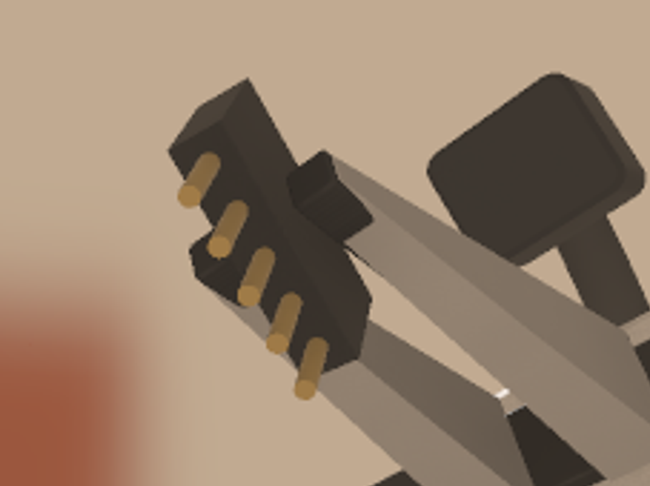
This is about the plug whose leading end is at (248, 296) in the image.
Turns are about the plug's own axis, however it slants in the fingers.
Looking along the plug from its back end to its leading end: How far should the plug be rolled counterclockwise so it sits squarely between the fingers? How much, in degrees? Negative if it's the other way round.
-8

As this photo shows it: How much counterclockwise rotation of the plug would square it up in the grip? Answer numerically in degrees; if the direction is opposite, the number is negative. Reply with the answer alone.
8

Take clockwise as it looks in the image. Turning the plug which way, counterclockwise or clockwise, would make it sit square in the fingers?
Counterclockwise

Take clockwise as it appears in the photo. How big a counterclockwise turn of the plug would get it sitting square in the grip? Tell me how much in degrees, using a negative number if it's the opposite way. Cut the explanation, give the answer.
8
